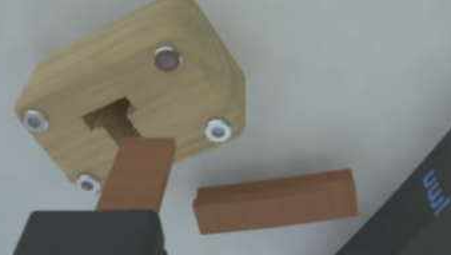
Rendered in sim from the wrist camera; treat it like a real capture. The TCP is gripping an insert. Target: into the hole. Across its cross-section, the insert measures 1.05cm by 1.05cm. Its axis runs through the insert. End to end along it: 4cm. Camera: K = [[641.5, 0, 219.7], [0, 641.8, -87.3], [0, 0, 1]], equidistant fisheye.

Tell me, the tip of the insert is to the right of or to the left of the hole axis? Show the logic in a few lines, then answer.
Tip at (152, 157), hole at (118, 127)
Gap along the axis ≈ 8.8 mm
Pushed straight in, it lands at (157, 132)
Its miss has a component of 39.2 px to the right
Scale that way ≈ 4.71 px/mm
Offset = 39.2 / 4.71 = 8.3 mm
Answer: right

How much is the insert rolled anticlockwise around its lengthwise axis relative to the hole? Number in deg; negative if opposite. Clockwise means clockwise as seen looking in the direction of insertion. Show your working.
Across its tip, its midline runs from (127, 157) to (178, 158)
Matched to the hole, that would run from (131, 165) to (174, 149)
So it's rolled about 24° clockwise
Answer: -24

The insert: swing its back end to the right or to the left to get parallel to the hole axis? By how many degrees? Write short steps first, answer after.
Tip at (152, 157)
10 mm back along its center line: (142, 190)
If it were straight, that would be at (146, 190)
The difference has a component of 3.5 px to the left
At about 5.32 px/mm, that's 3.5 / 5.32 = 0.7 mm
Its back end leans asin(0.7 / 10) = 4° that way, so its tip points to the right
Answer: right, 4°
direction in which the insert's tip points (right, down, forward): [0.11, -0.31, 0.95]
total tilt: 4°
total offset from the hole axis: 8.4 mm
